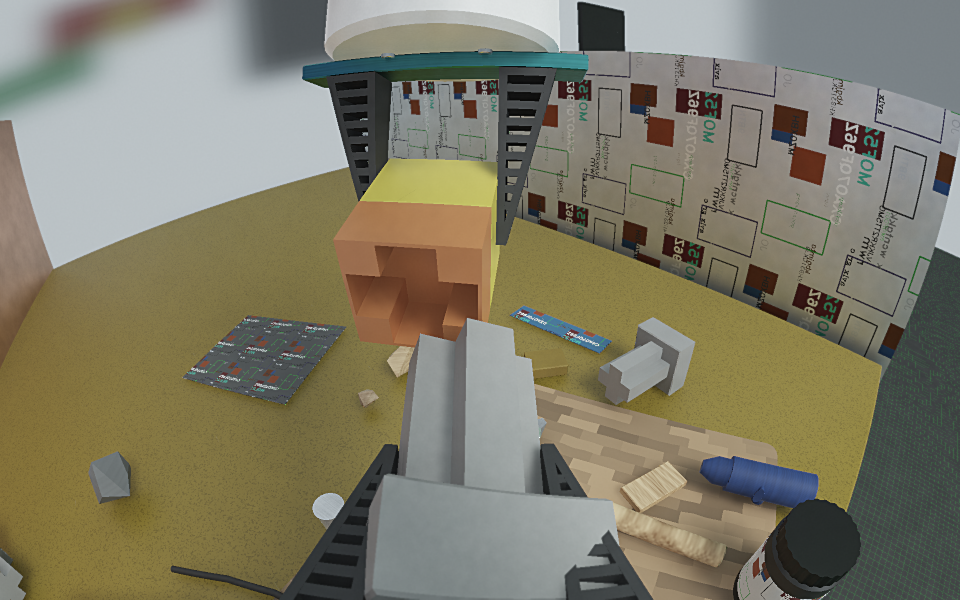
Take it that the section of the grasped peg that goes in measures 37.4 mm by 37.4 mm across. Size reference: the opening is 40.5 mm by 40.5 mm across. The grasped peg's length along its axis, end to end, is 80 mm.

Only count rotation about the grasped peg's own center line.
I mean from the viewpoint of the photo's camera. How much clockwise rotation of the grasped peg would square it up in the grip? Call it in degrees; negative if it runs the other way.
-20.2
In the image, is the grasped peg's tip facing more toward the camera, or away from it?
away
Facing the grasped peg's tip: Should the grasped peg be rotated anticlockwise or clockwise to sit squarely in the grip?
clockwise
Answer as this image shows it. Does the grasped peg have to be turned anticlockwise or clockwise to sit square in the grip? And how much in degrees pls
anticlockwise, 20.2°
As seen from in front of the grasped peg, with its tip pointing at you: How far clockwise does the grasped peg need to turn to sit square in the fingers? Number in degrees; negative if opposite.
20.2
